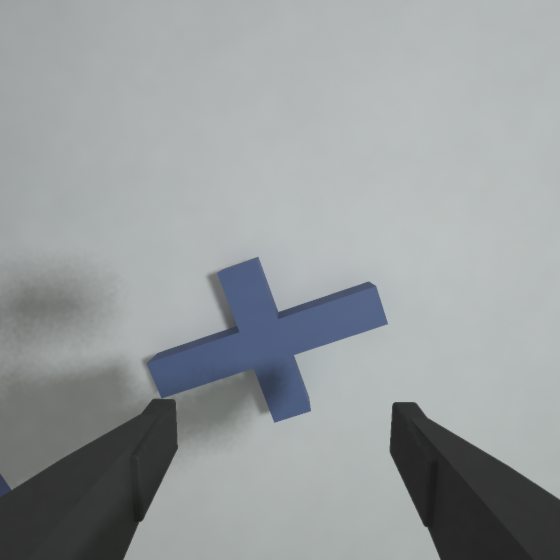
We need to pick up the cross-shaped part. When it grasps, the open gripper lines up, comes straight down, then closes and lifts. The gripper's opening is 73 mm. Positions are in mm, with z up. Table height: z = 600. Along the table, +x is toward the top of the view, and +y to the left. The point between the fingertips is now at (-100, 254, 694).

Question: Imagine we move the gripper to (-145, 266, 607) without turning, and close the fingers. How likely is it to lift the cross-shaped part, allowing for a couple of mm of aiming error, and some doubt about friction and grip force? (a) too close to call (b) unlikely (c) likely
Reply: c
